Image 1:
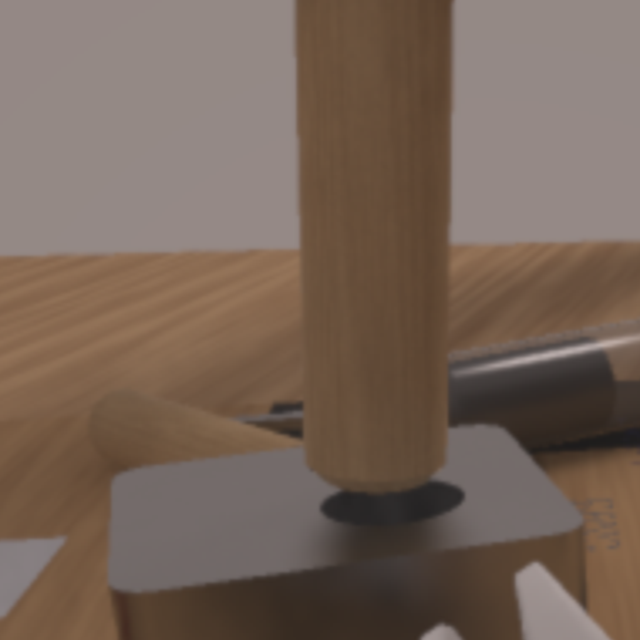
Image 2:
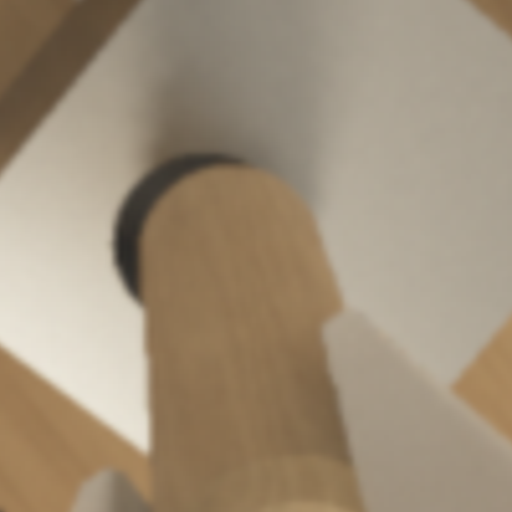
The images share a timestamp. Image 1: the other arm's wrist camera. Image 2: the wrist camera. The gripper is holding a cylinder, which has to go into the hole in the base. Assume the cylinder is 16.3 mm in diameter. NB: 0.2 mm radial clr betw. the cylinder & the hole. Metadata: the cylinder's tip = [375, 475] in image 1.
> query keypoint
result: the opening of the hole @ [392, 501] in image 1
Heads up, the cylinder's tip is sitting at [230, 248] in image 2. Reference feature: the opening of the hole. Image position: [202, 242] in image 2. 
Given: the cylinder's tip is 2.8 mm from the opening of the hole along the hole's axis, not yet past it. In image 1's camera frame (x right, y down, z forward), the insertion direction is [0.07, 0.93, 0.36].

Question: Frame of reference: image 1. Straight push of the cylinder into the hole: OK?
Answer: No. Swing the cylinder's back end 5.2° left, pivoting on its leading end. Shift the cylinder 1.7 mm right and 1.5 mm closer to the camera. Then slide it straight in.
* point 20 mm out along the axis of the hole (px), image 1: [376, 329]
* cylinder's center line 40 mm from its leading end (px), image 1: [374, 113]
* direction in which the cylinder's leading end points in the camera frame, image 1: [-0.02, 0.93, 0.37]
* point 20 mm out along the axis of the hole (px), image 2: [230, 296]
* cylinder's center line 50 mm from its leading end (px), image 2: [268, 448]
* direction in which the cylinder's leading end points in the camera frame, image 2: [-0.04, -0.32, 0.95]
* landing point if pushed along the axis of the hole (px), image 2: [226, 241]
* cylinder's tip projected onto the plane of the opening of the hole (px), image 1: [378, 498]

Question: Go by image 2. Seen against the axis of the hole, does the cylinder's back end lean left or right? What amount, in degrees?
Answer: left, 4.4°
